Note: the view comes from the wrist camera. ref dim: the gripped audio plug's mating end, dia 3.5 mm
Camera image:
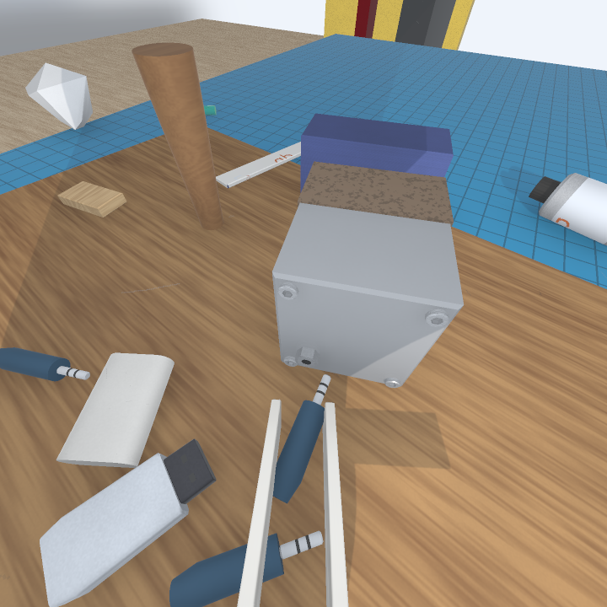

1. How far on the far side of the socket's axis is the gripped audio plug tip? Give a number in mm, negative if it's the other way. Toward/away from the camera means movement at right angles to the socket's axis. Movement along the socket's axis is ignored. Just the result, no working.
+3.8
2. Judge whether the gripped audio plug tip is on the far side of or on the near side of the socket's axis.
far side
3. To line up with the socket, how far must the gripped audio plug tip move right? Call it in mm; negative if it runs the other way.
-9.8
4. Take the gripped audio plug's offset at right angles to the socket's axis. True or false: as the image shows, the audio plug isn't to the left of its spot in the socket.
True
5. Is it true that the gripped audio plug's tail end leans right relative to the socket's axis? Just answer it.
no
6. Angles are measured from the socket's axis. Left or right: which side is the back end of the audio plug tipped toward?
Left
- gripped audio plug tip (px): (327, 375)
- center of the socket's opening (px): (306, 362)
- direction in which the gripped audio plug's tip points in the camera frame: [0.40, -0.72, 0.56]
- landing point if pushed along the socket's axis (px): (328, 371)
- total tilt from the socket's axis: 11 degrees
